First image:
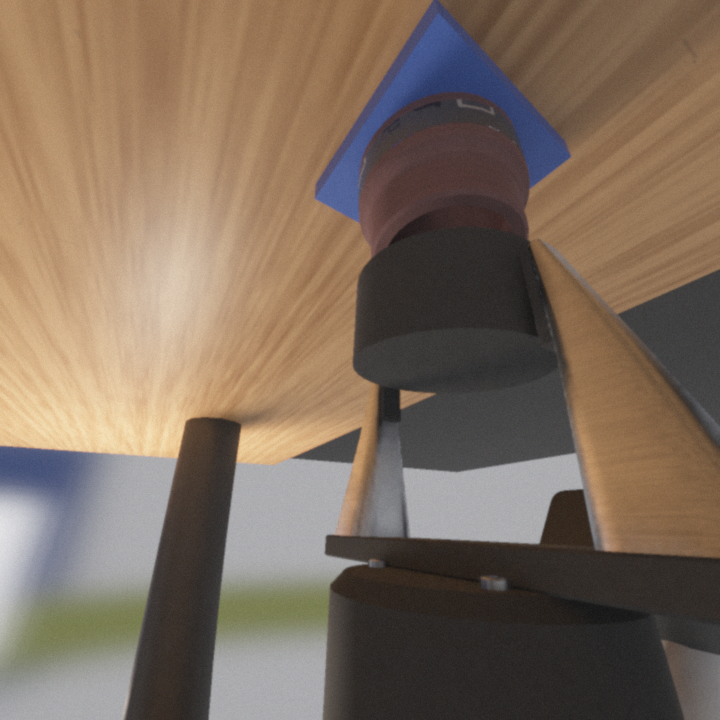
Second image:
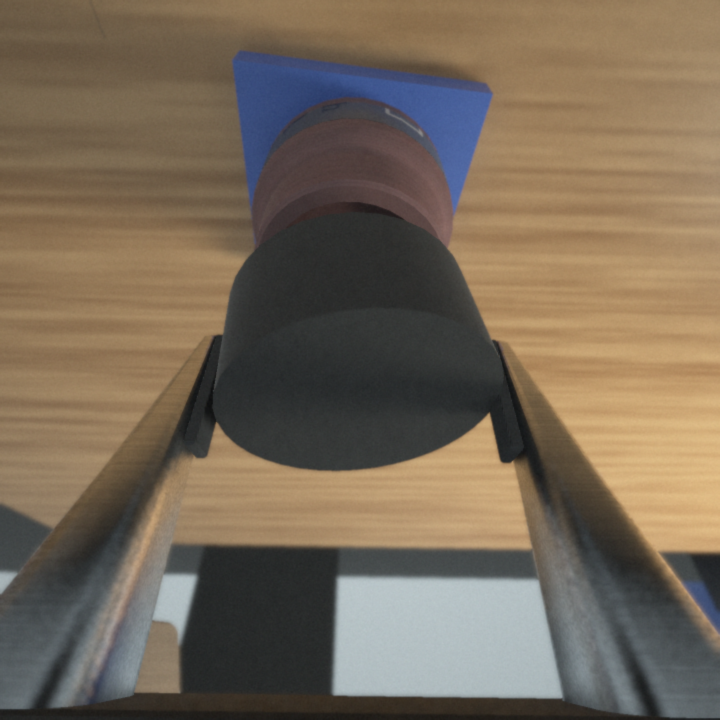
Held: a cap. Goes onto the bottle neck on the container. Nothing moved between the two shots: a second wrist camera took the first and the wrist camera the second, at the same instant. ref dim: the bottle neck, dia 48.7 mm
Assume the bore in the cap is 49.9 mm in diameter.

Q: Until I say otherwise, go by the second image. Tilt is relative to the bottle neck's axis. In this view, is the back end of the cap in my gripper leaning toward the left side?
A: No

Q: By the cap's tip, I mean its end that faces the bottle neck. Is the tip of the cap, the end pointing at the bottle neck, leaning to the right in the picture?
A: No

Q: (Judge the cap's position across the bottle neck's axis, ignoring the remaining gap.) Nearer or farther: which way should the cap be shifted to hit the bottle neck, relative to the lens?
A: Nearer
